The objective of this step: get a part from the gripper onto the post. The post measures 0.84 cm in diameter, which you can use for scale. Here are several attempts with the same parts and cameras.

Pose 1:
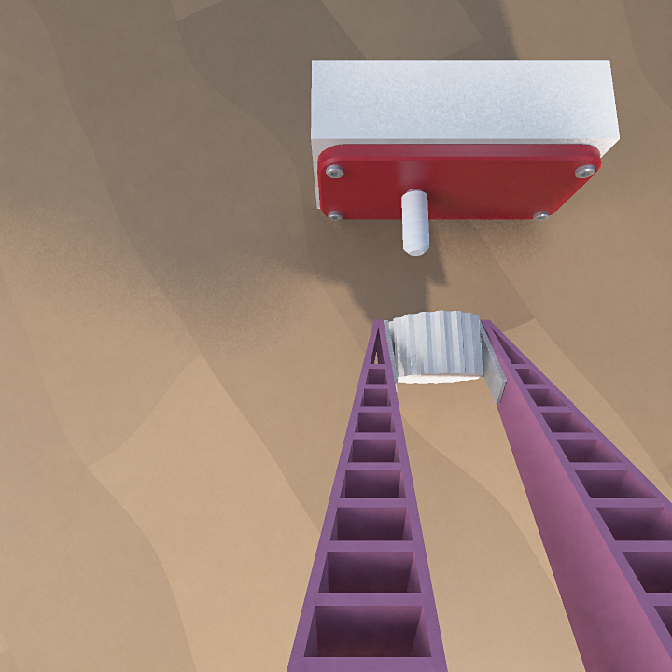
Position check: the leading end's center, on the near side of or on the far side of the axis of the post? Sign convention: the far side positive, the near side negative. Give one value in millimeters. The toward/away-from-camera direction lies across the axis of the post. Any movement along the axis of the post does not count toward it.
-1
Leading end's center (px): (433, 321)

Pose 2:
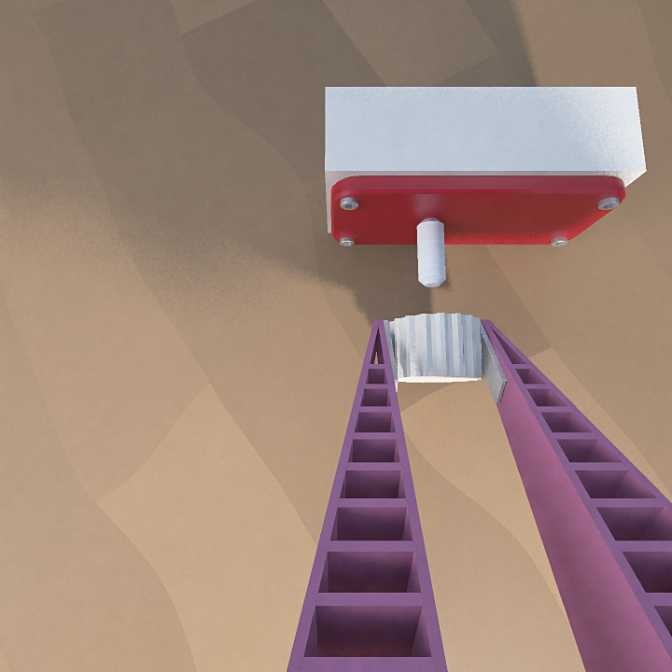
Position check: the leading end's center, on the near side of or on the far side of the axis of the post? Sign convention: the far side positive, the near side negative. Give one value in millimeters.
0
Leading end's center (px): (433, 322)
